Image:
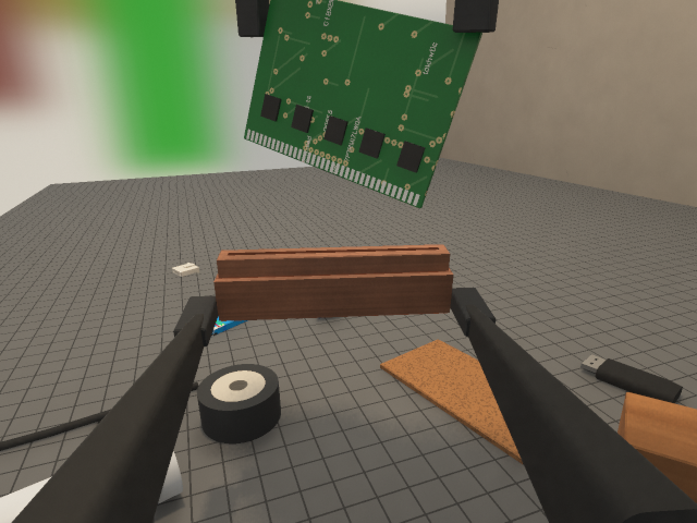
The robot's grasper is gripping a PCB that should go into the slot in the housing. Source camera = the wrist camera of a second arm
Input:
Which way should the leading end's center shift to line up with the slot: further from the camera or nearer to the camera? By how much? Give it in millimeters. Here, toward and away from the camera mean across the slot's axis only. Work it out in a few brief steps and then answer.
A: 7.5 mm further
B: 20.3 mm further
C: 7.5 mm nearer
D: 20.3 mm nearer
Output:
Leading end at (324, 170), slot at (334, 251)
Gap along the axis ≈ 26.9 mm
Pushed straight in, it lands at (326, 243)
Its miss has a component of 7.9 px further from the camera
Scale that way ≈ 1.05 px/mm
Offset = 7.9 / 1.05 = 7.5 mm
=> C
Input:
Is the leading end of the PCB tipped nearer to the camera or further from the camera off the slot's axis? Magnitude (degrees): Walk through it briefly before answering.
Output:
If it were straight, the PCB would be seen about 77° from end-on
It's seen about 80° from end-on
Its rear end leans 80 - 77 = 3° further from the camera, so its leading end points nearer to the camera
=> nearer, 3 degrees
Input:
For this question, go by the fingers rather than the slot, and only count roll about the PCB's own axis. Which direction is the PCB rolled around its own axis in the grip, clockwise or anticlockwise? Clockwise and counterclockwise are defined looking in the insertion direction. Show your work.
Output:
Across its leading end, its midline runs from (248, 140) to (416, 206)
Square in the fingers, that would run from (250, 140) to (414, 207)
So it's rolled about 2° anticlockwise
=> anticlockwise
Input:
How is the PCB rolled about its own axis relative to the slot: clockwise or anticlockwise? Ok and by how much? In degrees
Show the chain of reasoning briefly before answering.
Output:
Across its leading end, its midline runs from (248, 140) to (416, 206)
Matched to the slot, that would run from (220, 142) to (420, 196)
So it's rolled about 35° clockwise
=> clockwise, 35 degrees
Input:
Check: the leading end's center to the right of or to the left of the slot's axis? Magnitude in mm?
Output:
left, 2.9 mm
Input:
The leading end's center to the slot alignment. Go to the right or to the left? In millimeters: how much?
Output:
right, 2.9 mm
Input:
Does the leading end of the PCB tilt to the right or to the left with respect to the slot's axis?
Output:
left
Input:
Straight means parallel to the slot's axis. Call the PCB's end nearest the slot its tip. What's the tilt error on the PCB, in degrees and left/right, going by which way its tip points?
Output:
16° left
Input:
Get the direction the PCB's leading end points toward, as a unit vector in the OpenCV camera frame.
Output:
[-0.27, 0.90, 0.35]
